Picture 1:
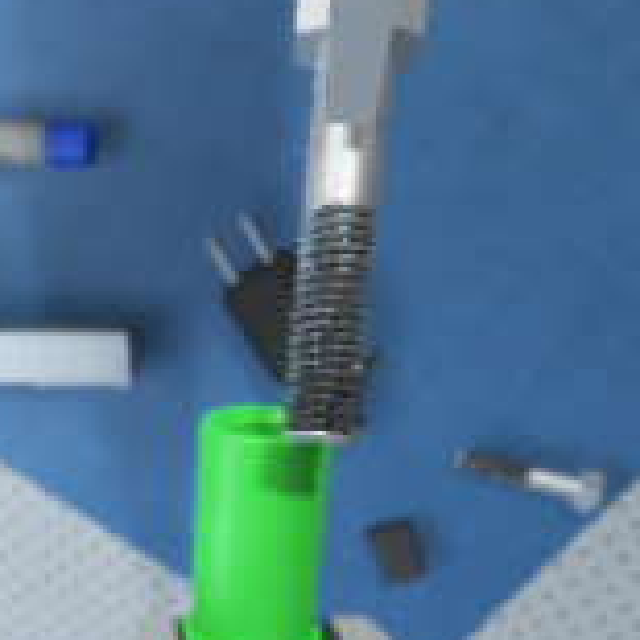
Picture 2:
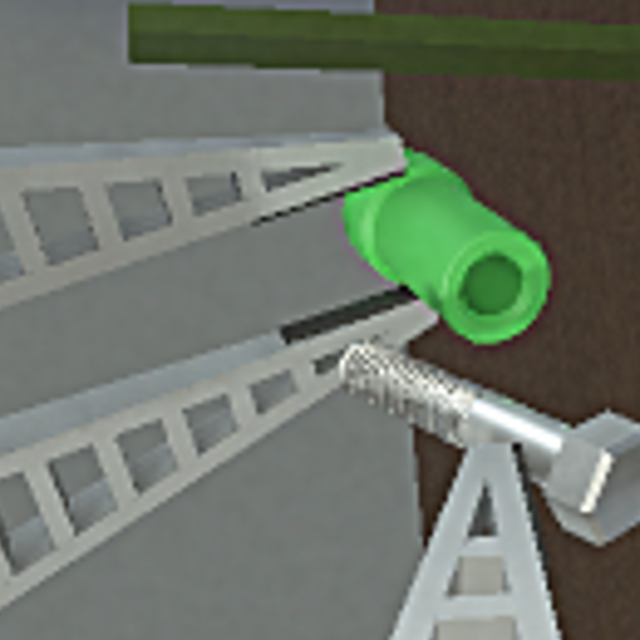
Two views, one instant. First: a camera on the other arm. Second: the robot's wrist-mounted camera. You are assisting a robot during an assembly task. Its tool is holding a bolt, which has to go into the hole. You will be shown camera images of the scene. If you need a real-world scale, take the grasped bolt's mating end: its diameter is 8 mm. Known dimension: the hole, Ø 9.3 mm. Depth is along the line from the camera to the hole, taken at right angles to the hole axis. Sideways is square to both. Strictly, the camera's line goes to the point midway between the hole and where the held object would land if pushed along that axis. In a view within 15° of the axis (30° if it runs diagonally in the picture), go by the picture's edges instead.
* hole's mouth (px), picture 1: (267, 422)
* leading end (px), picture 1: (316, 440)
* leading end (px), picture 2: (359, 365)
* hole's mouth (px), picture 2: (497, 288)
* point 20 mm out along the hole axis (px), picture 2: (561, 340)
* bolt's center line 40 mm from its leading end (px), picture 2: (584, 469)
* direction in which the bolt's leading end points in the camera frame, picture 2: [-0.68, -0.35, 0.65]
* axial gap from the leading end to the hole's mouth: 4.6 mm
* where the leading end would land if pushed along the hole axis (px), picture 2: (348, 353)
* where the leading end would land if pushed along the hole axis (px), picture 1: (312, 481)
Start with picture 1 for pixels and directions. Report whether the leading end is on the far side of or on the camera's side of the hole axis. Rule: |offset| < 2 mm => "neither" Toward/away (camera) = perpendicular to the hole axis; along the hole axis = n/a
camera's side
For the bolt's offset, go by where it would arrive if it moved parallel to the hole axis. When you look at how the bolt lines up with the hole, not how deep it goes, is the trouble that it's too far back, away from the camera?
No
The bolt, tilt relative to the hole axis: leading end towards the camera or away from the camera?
towards
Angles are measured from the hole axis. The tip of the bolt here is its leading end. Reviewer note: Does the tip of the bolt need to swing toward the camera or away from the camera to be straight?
The tip needs to swing 22° away from the camera.
